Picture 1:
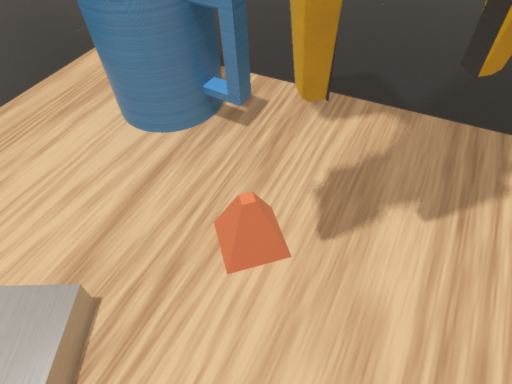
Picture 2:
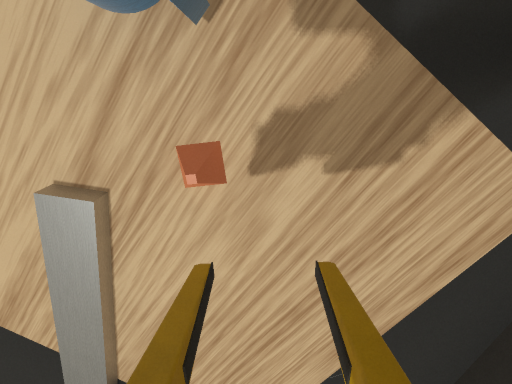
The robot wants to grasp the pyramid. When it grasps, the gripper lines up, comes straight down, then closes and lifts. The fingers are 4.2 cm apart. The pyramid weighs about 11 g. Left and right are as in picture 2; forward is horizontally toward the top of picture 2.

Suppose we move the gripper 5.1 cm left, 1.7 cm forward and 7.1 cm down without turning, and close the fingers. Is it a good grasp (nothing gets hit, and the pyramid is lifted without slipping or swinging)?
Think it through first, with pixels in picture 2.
Open fingertips: (151, 176) and (216, 174)
Their height above the table: 2.1 cm
Way in: clear.
The fingers overlap it by 1.0 cm from their tips.
Width at the pads: 1.4 cm
Once gripped, the pads press on it about 20° from head-on.
Weight: about 11 g
Center of mass: (199, 169), 0.1 cm horizontally from the middle of where it's gripped
The pads can hold that.
Answer: Yes

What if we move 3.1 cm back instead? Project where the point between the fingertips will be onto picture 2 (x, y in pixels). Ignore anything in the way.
(263, 323)

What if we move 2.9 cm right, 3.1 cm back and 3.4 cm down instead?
(313, 274)
